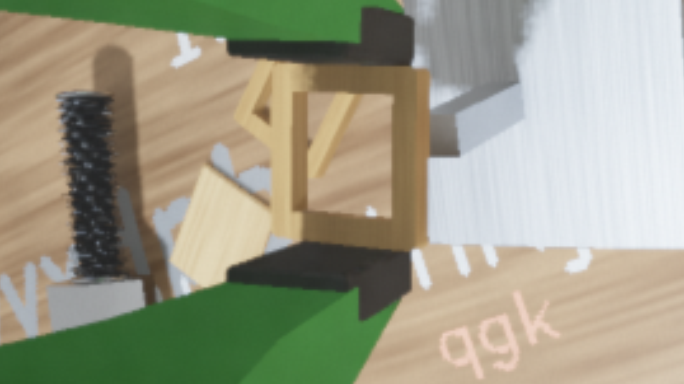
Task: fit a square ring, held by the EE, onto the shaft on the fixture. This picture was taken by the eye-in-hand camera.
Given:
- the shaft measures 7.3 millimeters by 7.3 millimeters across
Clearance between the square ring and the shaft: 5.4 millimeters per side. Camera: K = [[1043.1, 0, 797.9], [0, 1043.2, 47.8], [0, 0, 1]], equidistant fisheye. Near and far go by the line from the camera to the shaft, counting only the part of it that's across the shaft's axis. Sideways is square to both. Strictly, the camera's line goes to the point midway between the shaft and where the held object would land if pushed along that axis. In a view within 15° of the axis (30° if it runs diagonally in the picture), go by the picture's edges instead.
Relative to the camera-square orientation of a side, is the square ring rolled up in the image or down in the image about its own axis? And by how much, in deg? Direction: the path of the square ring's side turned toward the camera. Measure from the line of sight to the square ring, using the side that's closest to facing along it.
6° down
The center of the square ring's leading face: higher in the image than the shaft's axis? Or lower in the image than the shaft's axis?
Higher
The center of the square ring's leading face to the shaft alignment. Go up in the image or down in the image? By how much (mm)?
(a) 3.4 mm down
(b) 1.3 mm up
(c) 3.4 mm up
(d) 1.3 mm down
a
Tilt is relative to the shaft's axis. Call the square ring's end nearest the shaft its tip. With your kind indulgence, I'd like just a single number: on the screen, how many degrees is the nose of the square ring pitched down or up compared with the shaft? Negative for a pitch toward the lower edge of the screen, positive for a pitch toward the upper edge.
-11°
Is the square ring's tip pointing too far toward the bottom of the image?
Yes
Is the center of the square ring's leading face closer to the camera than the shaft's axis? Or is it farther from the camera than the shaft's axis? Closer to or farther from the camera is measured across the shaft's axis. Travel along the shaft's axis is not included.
Farther
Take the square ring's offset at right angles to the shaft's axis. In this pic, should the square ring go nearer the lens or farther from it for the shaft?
Nearer
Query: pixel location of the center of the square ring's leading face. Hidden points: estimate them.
[355, 154]
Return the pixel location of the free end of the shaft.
[438, 136]
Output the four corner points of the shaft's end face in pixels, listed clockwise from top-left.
[417, 114], [455, 114], [460, 157], [422, 157]
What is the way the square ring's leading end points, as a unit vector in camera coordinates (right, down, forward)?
[0.15, 0.05, 0.99]
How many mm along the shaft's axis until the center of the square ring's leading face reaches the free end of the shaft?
22.1 mm
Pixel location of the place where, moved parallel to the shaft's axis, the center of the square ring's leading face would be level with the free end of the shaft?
[419, 123]
